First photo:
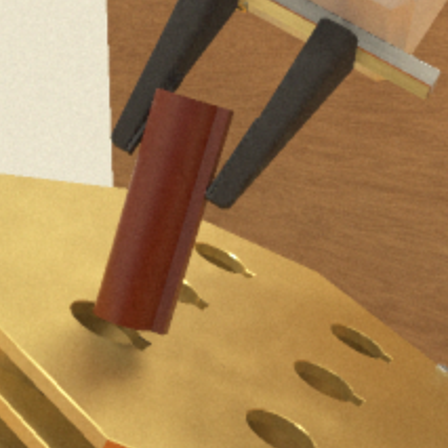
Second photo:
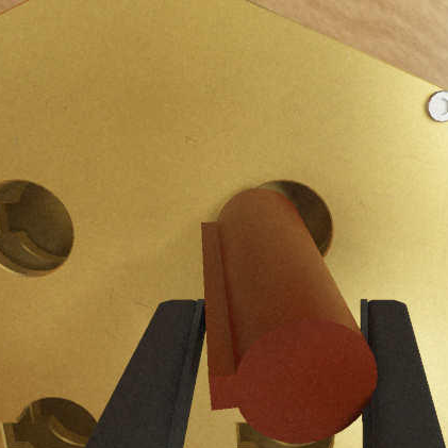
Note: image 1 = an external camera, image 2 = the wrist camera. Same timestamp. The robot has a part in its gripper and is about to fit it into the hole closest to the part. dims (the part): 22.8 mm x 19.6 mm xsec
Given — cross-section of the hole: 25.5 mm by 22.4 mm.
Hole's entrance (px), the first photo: (105, 321)
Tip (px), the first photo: (125, 320)
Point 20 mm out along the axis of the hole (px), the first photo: (133, 264)
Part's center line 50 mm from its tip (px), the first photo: (172, 156)
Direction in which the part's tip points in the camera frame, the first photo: [-0.28, 0.94, 0.17]
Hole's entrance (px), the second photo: (284, 229)
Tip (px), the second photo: (259, 230)
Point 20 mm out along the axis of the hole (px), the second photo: (275, 247)
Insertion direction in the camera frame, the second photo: [0.00, -0.32, 0.95]
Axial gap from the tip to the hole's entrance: 4 mm
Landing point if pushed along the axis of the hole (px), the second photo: (261, 227)
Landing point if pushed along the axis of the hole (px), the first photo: (119, 331)

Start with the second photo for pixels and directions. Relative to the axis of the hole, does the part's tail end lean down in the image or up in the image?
Down

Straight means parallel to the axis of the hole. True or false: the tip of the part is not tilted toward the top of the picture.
False

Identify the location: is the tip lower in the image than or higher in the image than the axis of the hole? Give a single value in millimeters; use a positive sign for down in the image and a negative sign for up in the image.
-1

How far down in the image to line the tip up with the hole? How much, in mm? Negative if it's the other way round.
1

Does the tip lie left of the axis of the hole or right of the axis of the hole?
Left

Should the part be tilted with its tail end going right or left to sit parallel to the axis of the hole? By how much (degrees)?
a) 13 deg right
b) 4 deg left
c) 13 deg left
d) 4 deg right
c

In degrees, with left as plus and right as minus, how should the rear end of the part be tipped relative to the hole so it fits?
+13°
